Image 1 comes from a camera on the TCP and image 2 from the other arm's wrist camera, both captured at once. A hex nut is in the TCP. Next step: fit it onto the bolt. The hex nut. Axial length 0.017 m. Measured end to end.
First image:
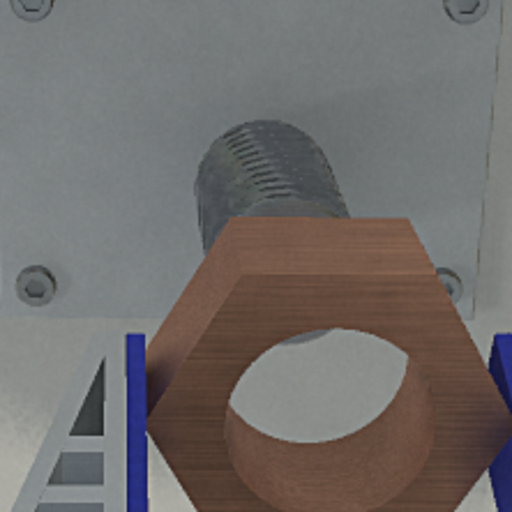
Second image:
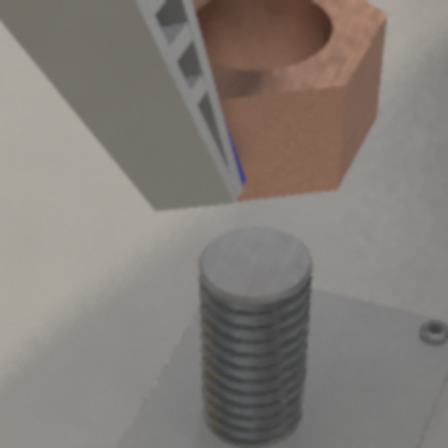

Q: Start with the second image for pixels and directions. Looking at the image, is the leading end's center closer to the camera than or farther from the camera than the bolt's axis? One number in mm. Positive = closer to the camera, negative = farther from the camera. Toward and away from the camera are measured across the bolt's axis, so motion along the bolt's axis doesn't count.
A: 0.2
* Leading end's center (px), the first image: x=311, y=356
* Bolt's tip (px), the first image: x=287, y=275
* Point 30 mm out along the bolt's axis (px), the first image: x=315, y=376
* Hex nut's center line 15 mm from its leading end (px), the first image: x=328, y=417
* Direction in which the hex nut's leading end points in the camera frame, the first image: [0.00, -0.38, 0.93]
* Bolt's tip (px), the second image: x=255, y=260
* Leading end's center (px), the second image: x=257, y=133
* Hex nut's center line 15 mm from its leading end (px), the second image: x=258, y=41
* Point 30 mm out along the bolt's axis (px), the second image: x=258, y=102
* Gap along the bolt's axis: 24.7 mm
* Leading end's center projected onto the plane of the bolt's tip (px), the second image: x=254, y=261
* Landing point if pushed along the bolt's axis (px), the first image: x=289, y=275
